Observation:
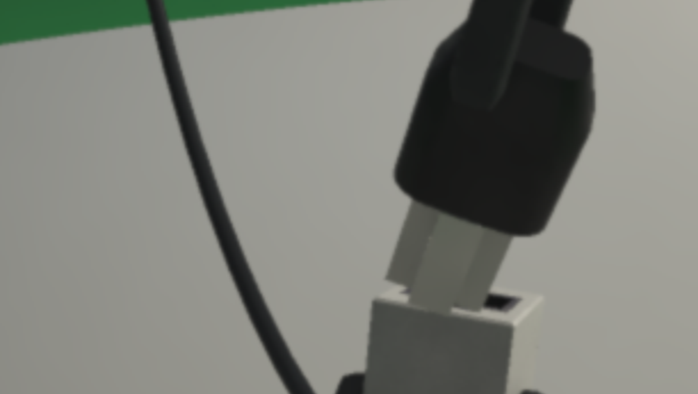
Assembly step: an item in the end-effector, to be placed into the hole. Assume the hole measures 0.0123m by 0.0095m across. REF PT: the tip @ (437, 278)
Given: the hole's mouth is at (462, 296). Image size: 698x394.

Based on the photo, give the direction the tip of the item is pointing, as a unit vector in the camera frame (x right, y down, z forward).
[-0.32, 0.70, 0.64]
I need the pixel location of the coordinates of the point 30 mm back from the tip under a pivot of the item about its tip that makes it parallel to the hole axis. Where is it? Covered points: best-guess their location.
(468, 22)
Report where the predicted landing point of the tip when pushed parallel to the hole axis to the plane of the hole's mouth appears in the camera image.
(433, 318)
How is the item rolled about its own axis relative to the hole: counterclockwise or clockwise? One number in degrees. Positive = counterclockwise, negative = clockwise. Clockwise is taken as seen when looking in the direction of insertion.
11
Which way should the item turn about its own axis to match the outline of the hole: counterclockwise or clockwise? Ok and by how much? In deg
clockwise, 11°
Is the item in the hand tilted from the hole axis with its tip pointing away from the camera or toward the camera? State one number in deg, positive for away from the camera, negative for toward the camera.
33
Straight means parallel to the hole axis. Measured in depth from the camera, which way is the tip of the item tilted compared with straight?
Away from the camera
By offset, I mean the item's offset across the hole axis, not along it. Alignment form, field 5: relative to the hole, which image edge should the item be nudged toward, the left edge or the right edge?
Right edge
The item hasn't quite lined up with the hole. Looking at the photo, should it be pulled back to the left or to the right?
It should be pulled back to the right.
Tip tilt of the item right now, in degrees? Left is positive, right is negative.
+11°
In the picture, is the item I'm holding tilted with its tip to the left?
Yes
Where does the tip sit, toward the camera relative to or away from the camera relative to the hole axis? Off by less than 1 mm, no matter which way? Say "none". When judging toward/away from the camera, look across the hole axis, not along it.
toward
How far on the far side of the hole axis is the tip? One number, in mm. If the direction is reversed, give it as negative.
-13
